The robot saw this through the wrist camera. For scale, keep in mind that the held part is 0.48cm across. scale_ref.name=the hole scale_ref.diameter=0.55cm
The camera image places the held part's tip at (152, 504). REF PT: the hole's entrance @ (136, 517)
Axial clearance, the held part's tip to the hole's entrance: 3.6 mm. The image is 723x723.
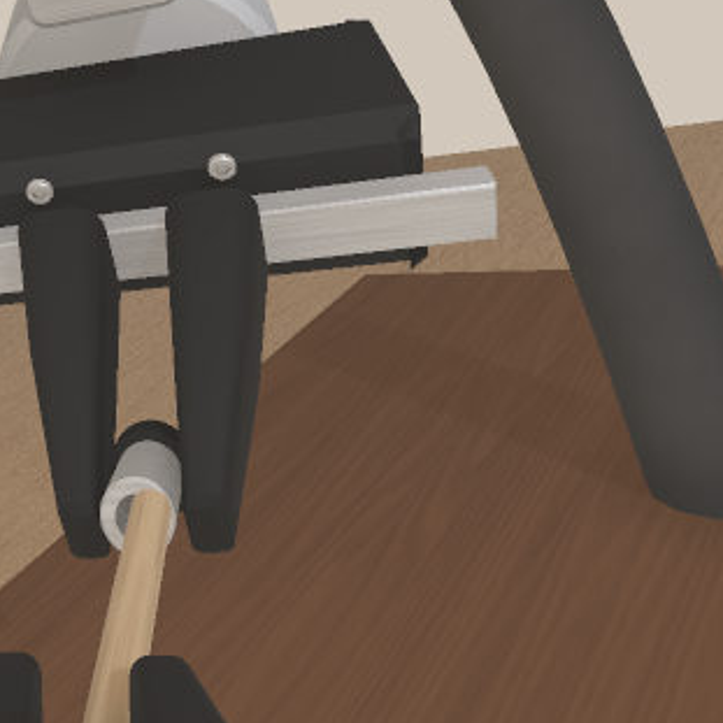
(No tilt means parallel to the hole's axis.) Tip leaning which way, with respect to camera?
Toward the camera.
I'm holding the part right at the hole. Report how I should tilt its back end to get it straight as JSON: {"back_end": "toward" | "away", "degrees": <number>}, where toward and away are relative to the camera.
{"back_end": "toward", "degrees": 21}
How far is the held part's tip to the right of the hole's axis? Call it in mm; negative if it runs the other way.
1.3
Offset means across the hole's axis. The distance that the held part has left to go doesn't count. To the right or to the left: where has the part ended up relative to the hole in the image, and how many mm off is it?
To the right, 1.3 mm
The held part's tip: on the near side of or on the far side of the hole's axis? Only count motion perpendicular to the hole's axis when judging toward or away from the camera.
Near side
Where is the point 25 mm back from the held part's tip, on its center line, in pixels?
(118, 685)
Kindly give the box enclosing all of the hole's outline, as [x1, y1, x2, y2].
[114, 494, 159, 541]
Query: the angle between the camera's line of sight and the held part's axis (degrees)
39°
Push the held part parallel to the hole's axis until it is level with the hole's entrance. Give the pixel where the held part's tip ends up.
(154, 494)
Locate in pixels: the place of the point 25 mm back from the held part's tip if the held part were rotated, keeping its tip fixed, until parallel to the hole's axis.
(128, 591)
